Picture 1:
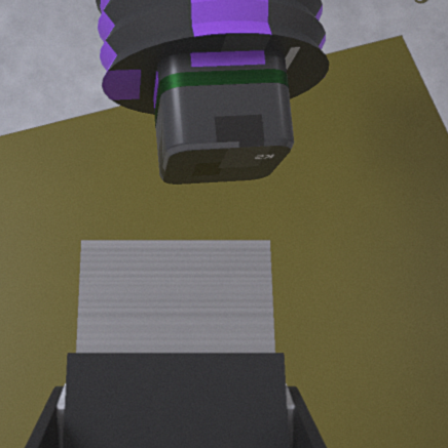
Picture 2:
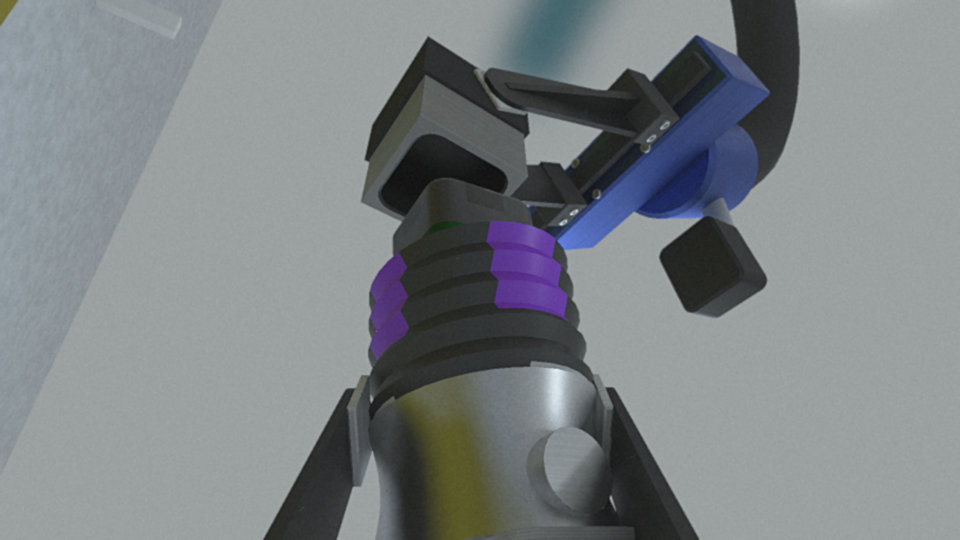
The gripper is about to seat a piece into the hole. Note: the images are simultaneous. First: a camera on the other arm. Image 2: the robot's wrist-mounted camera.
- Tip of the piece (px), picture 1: [223, 166]
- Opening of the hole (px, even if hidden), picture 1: [175, 267]
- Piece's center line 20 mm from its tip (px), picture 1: [216, 90]
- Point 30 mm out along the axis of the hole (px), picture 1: [175, 154]
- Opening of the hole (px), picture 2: [442, 189]
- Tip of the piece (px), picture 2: [459, 221]
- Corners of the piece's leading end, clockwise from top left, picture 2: [436, 173], [532, 204], [479, 261], [389, 239]
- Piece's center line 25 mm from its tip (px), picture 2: [467, 299]
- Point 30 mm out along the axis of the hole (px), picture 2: [438, 256]
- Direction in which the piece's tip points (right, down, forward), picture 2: [-0.10, -0.83, 0.55]
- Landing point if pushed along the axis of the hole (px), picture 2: [461, 163]
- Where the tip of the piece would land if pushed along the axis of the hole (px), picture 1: [225, 268]
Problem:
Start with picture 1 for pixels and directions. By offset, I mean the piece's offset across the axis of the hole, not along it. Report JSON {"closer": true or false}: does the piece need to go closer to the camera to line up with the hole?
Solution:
{"closer": true}
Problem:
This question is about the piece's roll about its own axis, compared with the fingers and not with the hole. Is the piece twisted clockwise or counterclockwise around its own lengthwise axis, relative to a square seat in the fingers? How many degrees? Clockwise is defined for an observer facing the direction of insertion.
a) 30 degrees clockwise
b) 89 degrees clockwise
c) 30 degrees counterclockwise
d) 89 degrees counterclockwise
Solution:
a
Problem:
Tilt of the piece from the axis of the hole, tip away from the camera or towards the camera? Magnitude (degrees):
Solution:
10 degrees away
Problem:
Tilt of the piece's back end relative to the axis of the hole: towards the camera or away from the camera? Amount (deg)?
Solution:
10 degrees towards
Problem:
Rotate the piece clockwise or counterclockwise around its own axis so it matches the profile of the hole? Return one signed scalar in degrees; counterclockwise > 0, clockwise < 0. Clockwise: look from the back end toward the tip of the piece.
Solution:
-5
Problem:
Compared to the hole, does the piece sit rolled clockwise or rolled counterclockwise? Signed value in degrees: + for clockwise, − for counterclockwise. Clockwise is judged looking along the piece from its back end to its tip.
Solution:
-5
